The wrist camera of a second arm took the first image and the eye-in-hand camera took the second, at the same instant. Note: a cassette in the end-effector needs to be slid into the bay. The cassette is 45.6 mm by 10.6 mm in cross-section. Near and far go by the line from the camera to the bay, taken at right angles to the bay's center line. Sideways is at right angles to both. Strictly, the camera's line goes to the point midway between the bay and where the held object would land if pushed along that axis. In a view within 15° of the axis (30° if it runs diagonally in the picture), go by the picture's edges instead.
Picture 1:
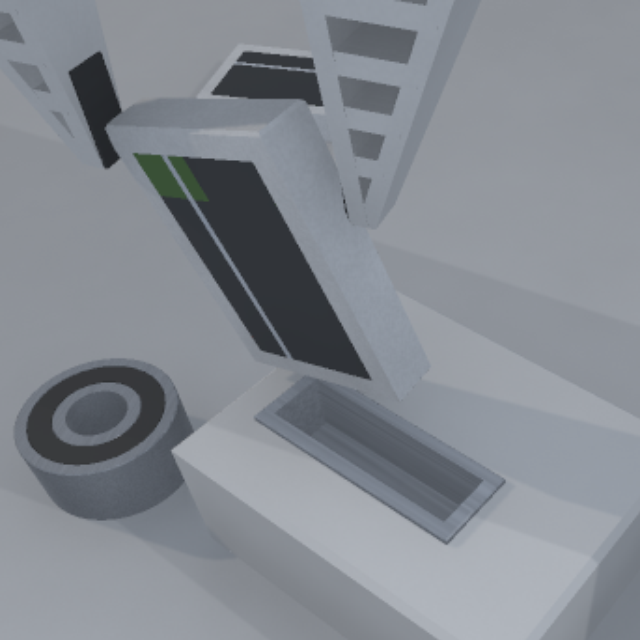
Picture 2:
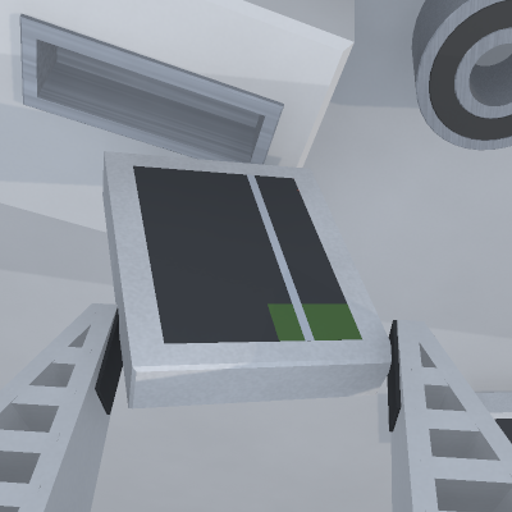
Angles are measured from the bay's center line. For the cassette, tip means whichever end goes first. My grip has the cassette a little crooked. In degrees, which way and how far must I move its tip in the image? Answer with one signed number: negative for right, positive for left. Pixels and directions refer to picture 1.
16°
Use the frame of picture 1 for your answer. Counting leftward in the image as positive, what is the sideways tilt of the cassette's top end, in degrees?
16°
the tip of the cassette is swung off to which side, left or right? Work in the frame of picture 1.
right
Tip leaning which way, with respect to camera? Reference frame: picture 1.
Toward the camera.
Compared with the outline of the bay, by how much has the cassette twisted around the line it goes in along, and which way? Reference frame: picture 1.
Anticlockwise, 3°.
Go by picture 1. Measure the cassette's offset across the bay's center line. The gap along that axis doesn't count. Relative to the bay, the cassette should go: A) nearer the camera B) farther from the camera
A
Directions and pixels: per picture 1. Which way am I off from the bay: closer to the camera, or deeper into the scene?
Deeper into the scene.
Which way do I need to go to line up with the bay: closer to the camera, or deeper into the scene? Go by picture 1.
Closer to the camera.
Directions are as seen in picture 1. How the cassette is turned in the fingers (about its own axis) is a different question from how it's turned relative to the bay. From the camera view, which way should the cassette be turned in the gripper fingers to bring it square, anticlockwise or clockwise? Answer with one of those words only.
anticlockwise
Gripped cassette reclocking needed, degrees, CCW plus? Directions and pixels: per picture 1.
+14°
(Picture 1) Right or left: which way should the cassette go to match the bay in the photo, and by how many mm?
Right, 4 mm
